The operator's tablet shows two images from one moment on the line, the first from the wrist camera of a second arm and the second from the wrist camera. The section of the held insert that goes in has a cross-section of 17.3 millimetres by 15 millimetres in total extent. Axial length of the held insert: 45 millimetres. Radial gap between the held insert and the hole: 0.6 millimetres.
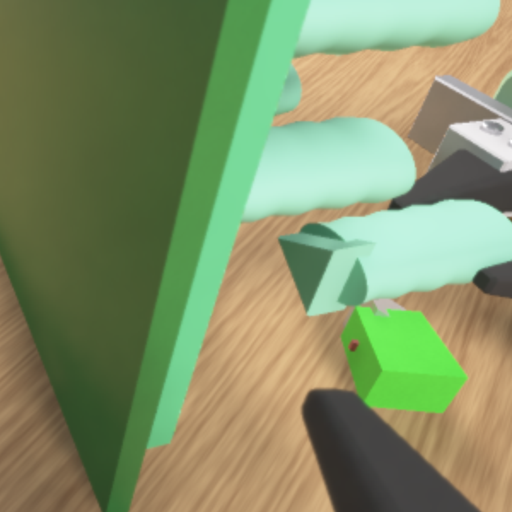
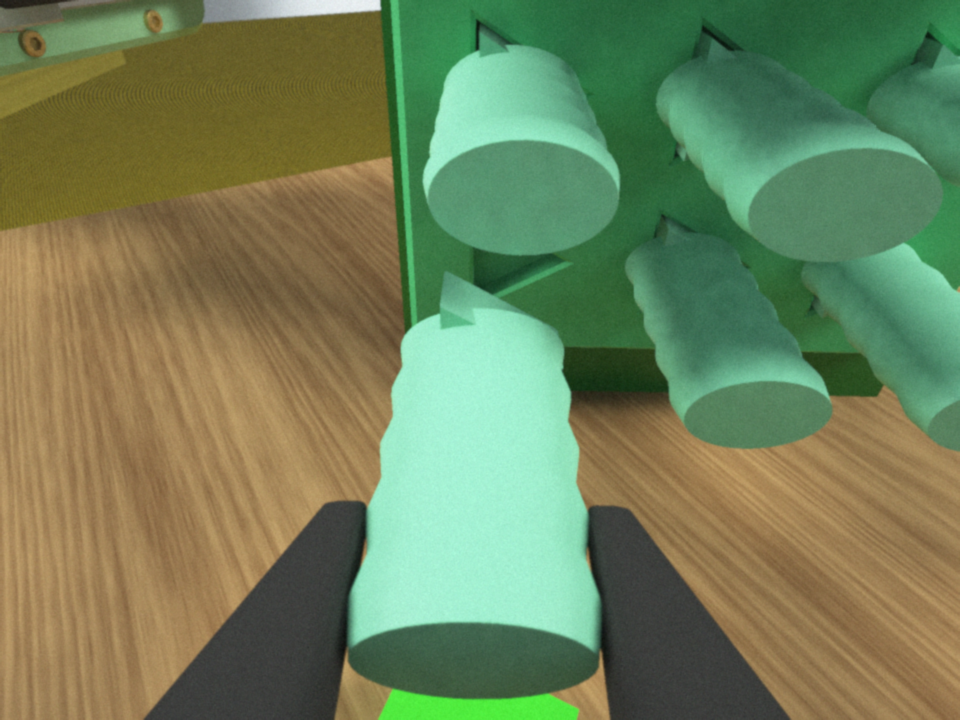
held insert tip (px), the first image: [304, 267]
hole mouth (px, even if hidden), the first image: [154, 304]
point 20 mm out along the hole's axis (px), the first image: [243, 288]
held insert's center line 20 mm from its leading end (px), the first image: [388, 252]
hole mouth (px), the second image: [504, 261]
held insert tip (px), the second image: [483, 325]
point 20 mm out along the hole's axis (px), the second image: [506, 325]
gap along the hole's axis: 29.6 mm
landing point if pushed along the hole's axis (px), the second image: [484, 227]
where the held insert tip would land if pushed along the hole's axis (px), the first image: [168, 292]
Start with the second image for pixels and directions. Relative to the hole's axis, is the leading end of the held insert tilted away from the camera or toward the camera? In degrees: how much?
1° away
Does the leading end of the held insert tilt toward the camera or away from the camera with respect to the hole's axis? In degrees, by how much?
1° away
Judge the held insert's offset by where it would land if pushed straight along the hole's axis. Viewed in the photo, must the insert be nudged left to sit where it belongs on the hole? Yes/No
No
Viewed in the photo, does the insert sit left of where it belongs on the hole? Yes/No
Yes
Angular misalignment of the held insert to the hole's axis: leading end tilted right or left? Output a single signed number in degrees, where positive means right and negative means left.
0
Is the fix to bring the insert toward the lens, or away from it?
Away from the lens, 6.9 mm.
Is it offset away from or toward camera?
Toward
